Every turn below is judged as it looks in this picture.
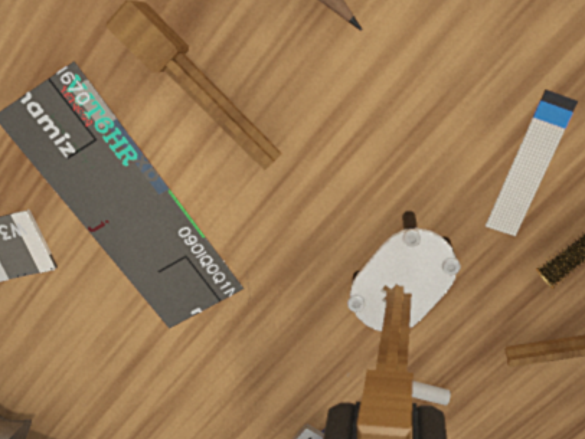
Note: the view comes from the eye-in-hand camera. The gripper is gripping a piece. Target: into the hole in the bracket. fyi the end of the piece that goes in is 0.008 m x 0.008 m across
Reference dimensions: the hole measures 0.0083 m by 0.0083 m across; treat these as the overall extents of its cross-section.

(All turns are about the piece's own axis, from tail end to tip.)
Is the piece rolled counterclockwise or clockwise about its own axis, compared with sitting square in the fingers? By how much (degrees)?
0.0°
